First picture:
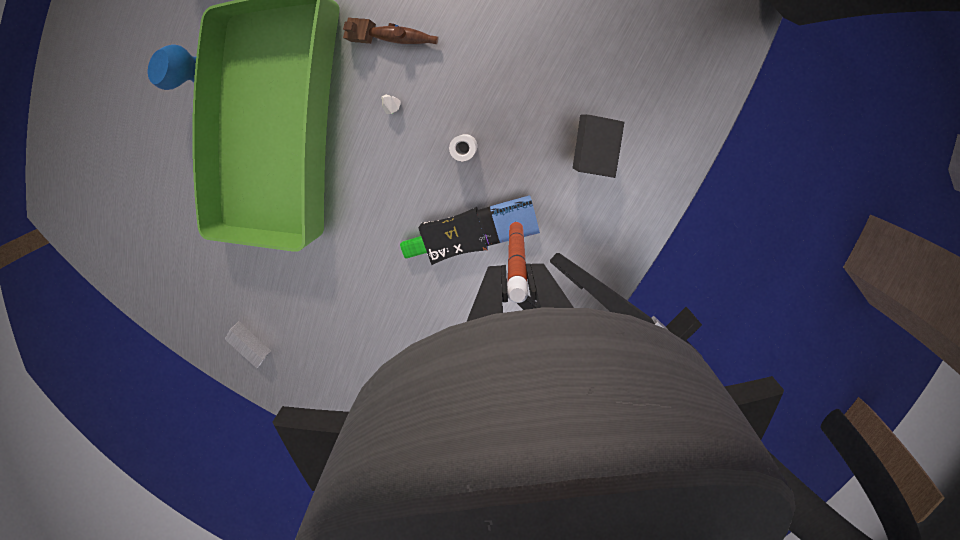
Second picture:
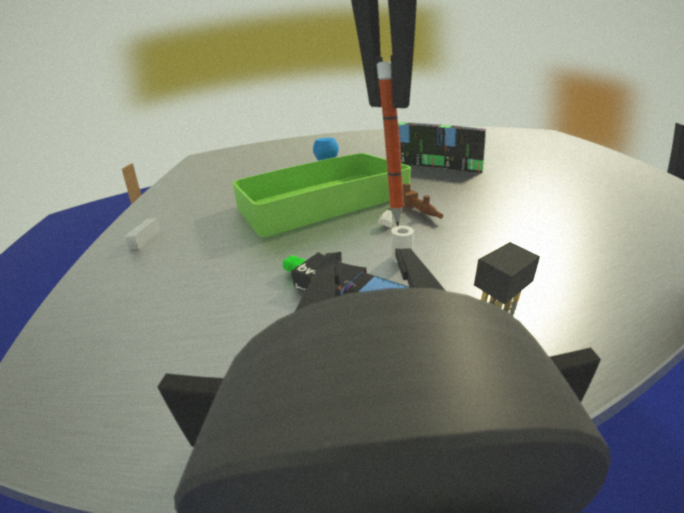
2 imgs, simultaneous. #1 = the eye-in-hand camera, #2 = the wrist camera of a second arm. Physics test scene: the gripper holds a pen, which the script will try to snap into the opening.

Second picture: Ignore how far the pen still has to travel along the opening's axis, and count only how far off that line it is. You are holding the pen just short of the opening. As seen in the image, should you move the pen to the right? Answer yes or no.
Yes
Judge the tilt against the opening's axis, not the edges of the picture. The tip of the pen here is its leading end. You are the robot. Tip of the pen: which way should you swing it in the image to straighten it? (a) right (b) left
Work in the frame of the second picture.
b
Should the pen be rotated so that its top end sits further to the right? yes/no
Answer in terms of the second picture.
yes
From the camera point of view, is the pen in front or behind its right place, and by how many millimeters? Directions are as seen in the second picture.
In front, 53.5 mm
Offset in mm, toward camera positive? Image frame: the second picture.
53.5 mm
